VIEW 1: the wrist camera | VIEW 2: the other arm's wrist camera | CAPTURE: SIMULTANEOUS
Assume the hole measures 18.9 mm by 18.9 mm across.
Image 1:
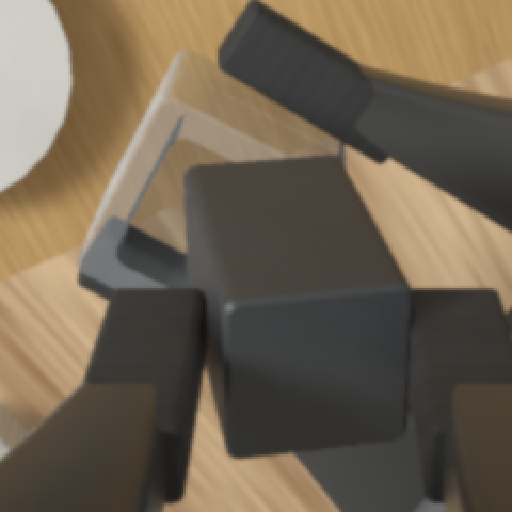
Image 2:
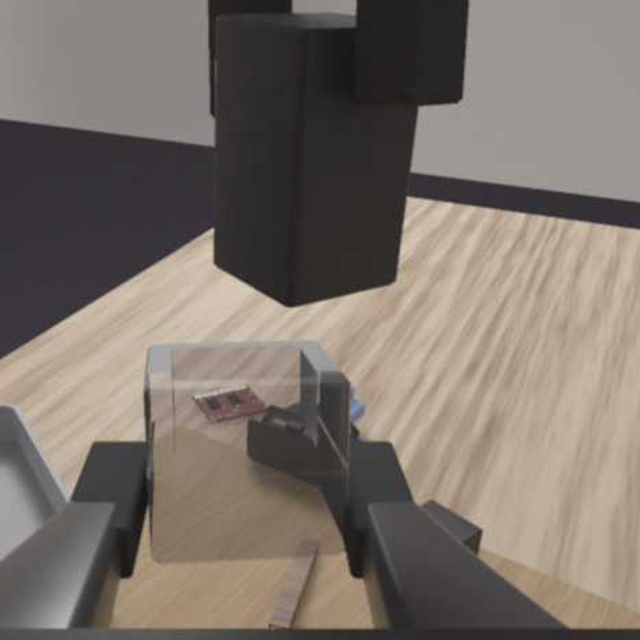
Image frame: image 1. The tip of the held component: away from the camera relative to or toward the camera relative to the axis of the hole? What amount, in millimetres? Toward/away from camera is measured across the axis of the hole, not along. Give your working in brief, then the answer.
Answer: Image 1: tip at [263, 229], hole at [212, 231]
Image 2: tip at [303, 274], hole at [240, 361]
Let g be the gap along the axis, d the offset away from image 1's camera, and s the offset to the right in image 1
s ≈ 6.0 mm
In image 1 it looks -1.3 mm out along the axis: 0.39 g + 0.92 d - 0.04 s = -1.3
In image 2 it looks 11.2 mm out along the axis: 0.97 g - 0.1 d - 0.22 s = 11.2
Solving: g = 12.3 mm, d = -6.3 mm
Final answer: toward, 6.3 mm
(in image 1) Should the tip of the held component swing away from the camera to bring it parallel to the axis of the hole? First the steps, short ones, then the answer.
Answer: Tip at [263, 229]
30 mm back along its center line: [319, 376]
If it were straight, that would be at [253, 354]
The difference has a component of 16.5 px away from the camera
At about 9.57 px/mm, that's 16.5 / 9.57 = 1.7 mm
Its tail end leans asin(1.7 / 30) = 3° that way, so its tip points toward the camera
Final answer: yes
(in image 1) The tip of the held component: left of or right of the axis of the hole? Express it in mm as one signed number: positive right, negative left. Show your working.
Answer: Tip at [263, 229], hole at [212, 231]
Gap along the axis ≈ 12.2 mm
Pushed straight in, it lands at [267, 191]
Its miss has a component of 49.2 px right
Scale that way ≈ 8.15 px/mm
Offset = 49.2 / 8.15 = 6.0 mm
Final answer: 6.0
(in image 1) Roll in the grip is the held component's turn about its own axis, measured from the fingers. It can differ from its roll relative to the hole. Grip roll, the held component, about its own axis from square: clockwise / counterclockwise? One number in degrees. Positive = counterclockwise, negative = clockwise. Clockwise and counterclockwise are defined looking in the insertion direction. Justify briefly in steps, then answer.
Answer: Across its tip, its midline runs from [190, 236] to [335, 223]
Square in the fingers, that would run from [190, 236] to [335, 222]
So it's rolled about 1° clockwise
Final answer: -1
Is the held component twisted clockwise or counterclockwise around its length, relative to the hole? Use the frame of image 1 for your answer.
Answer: counterclockwise
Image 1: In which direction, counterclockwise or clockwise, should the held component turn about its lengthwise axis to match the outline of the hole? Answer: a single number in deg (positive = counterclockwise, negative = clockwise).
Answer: -28
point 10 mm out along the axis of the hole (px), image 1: [206, 264]
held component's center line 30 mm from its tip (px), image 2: [320, 20]
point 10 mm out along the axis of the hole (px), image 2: [239, 289]
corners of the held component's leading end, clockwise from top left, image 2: [214, 266], [314, 246], [395, 284], [288, 309]
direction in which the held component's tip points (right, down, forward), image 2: [-0.03, 0.87, 0.50]
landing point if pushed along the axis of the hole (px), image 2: [301, 366]
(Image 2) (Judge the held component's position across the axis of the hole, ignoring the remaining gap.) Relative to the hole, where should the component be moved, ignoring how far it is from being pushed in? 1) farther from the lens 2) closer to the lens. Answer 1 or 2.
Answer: 1
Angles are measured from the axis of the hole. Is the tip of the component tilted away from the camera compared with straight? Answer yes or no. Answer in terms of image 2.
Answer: yes
